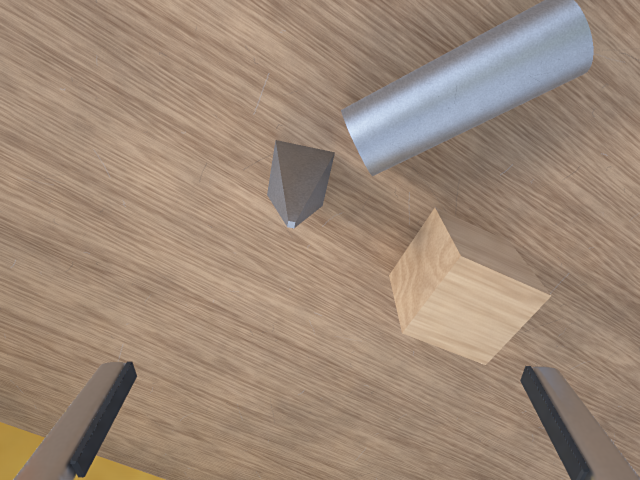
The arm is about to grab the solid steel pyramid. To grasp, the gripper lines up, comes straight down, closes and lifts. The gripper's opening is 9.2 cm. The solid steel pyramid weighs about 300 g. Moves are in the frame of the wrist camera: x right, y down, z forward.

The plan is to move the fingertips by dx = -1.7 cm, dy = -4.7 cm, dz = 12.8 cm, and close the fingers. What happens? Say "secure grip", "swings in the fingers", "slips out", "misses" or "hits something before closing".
secure grip

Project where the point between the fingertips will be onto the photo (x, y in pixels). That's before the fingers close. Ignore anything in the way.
[292, 211]
